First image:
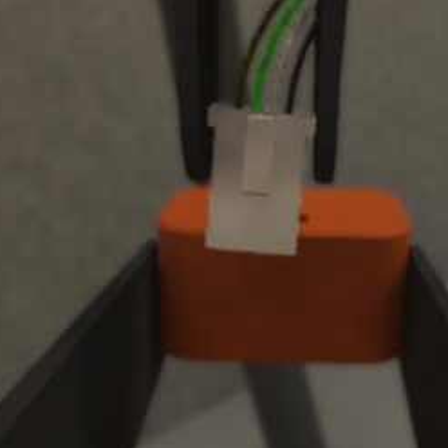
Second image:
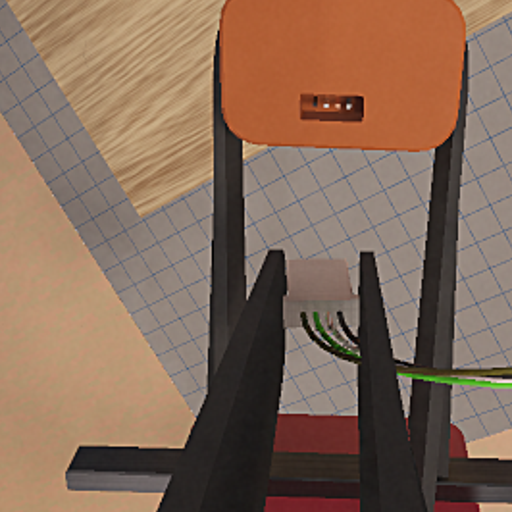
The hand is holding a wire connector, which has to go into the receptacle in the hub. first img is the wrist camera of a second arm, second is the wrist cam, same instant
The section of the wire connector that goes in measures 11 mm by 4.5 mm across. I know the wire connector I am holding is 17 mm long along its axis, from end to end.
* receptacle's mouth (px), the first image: (274, 217)
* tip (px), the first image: (251, 247)
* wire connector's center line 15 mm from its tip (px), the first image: (261, 129)
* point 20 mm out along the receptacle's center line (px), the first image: (275, 96)
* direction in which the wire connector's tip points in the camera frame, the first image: [-0.10, 0.95, 0.29]
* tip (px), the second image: (316, 269)
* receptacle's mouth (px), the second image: (331, 108)
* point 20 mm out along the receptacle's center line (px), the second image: (329, 139)
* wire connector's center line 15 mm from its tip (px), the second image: (320, 307)
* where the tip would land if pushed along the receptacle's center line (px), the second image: (317, 258)
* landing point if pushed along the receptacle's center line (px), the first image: (251, 282)

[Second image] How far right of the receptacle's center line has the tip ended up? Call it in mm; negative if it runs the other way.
-0.1

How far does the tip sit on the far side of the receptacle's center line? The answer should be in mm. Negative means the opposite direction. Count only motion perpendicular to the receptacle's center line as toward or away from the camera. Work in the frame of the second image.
29.2

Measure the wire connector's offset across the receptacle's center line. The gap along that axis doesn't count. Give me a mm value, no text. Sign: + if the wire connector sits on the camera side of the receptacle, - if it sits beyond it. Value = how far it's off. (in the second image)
-29.2

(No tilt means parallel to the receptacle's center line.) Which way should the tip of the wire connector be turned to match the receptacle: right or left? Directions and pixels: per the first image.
Right
